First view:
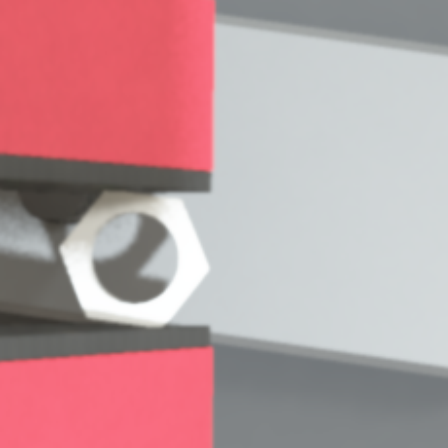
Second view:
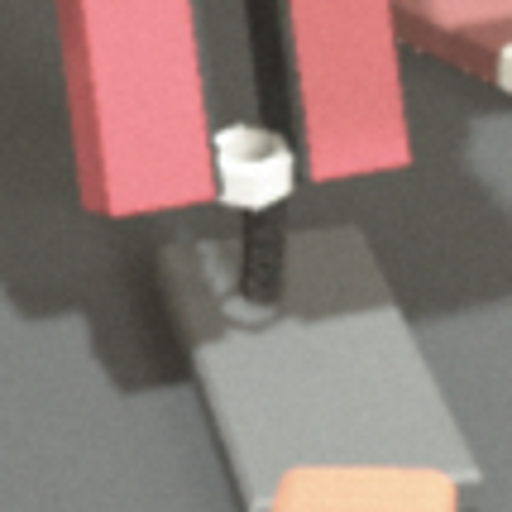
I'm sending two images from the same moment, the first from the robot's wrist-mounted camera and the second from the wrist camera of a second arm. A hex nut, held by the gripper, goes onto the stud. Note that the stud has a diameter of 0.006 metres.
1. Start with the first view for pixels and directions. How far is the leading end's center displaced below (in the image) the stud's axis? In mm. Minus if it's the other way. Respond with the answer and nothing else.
+6
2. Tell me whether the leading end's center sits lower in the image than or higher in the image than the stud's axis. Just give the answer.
Lower
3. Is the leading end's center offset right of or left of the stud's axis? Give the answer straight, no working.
Right
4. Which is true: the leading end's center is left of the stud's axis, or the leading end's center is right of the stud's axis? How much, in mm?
Right, 7 mm
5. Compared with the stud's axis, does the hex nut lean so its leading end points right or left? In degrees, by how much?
Left, 2°
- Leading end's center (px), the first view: [136, 258]
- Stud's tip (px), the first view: [52, 185]
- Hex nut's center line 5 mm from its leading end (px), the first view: [133, 258]
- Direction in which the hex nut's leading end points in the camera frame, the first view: [0.01, 0.01, 1.00]
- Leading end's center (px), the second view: [246, 184]
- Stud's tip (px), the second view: [265, 194]
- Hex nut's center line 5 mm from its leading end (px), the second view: [248, 151]
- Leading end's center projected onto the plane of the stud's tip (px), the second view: [244, 231]
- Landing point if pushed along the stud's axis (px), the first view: [144, 258]
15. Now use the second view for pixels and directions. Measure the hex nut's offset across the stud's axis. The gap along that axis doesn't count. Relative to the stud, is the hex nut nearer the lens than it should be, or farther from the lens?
Nearer
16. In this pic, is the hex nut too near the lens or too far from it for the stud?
Too near
